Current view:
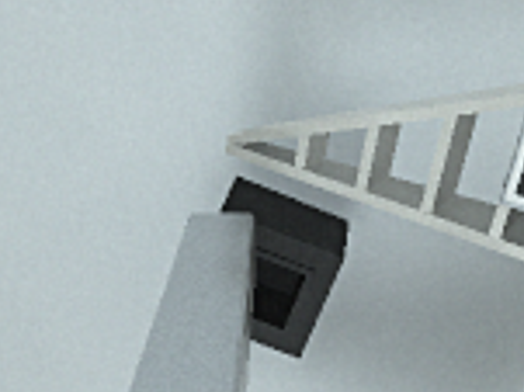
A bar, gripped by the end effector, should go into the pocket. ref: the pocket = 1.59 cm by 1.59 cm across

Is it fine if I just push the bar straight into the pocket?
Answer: No. Tilt the bar's tail end 4° left and 8° away from the camera, pivoting on its tip. Roll it 21° clockwise, as seen from its tail end. Shift the bar 12.8 mm right and 10.2 mm away from the camera. Then guide it straight in.

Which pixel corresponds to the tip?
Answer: (222, 246)

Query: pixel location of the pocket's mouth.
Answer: (264, 291)

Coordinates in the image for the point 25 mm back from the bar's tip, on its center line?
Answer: (215, 281)

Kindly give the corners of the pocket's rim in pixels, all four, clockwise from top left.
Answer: (244, 250), (306, 275), (283, 330), (223, 307)

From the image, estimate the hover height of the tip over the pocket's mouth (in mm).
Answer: 6.6

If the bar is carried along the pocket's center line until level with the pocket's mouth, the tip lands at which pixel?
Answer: (226, 235)

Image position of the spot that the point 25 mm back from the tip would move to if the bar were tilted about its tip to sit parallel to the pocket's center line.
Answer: (202, 294)
